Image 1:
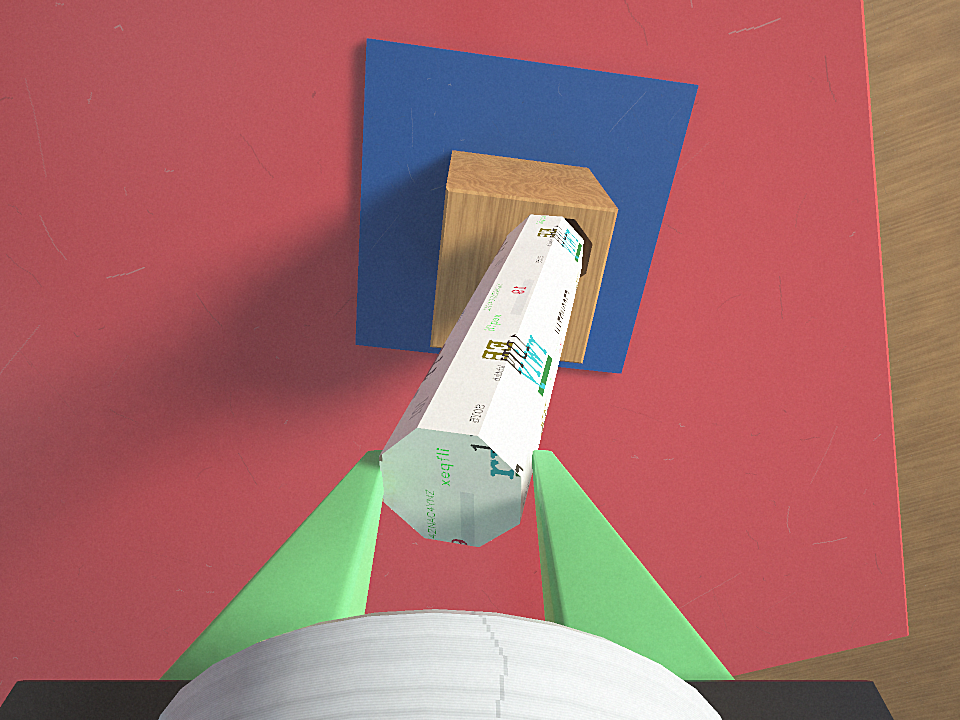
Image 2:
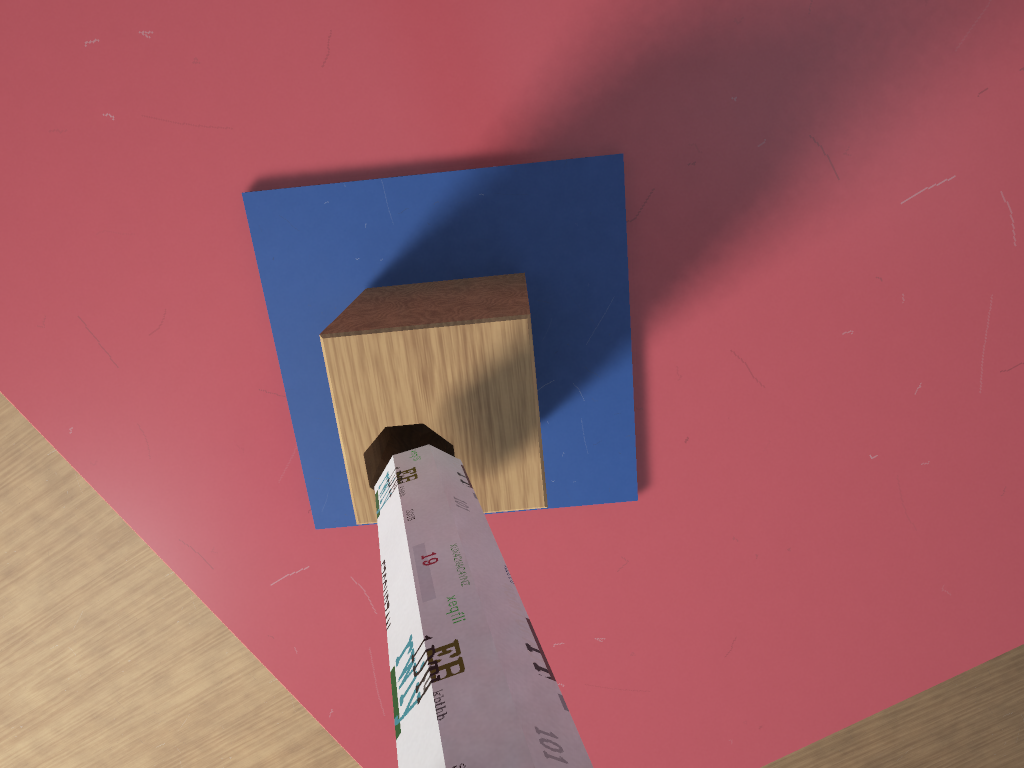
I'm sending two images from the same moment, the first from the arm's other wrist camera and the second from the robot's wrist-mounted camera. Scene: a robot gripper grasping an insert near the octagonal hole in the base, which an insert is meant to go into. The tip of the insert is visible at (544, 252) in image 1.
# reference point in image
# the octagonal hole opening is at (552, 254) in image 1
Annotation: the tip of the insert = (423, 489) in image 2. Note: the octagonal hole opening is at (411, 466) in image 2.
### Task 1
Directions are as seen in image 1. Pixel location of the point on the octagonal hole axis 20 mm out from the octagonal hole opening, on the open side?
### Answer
(558, 274)
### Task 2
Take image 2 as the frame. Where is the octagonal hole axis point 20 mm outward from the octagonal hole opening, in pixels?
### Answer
(401, 497)
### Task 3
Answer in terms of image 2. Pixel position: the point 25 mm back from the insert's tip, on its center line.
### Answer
(432, 526)
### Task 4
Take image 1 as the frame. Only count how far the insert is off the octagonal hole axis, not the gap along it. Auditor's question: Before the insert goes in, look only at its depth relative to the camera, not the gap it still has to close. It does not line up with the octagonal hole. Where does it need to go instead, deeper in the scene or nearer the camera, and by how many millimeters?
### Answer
Deeper in the scene, 5.0 mm
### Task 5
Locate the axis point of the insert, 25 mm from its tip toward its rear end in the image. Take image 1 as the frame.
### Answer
(533, 279)
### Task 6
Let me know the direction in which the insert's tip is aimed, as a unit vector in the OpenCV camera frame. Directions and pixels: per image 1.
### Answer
[0.22, -0.49, 0.84]
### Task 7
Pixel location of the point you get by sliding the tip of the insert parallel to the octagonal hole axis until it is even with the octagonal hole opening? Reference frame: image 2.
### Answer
(426, 475)
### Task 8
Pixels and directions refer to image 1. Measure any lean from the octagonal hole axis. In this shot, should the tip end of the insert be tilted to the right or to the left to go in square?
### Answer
It should be tilted to the left.
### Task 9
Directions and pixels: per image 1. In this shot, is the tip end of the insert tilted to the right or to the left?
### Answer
It's tilted to the right.
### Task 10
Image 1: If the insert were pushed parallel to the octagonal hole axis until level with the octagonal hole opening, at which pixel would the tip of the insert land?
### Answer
(542, 243)
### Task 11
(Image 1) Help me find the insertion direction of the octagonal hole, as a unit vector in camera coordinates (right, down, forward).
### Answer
[-0.01, -0.48, 0.88]
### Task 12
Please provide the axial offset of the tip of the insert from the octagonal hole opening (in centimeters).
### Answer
0.94
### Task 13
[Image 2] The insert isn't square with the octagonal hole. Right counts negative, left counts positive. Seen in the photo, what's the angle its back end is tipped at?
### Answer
-10.8°
